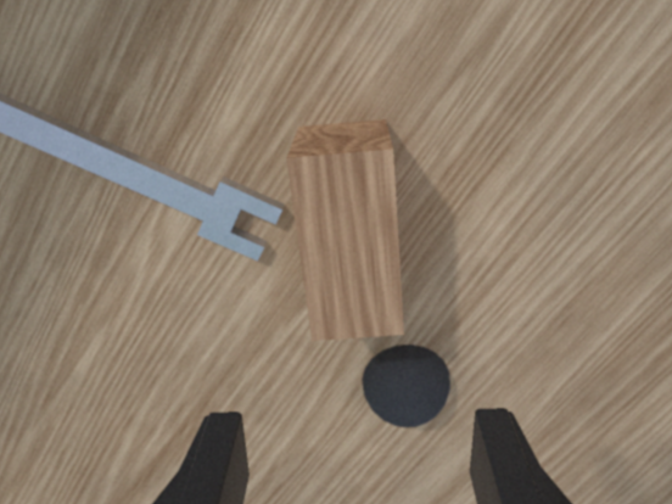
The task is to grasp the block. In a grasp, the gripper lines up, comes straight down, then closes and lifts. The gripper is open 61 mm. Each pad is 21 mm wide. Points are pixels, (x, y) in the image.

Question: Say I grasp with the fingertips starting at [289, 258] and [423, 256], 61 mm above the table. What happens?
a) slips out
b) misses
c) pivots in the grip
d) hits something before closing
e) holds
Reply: b
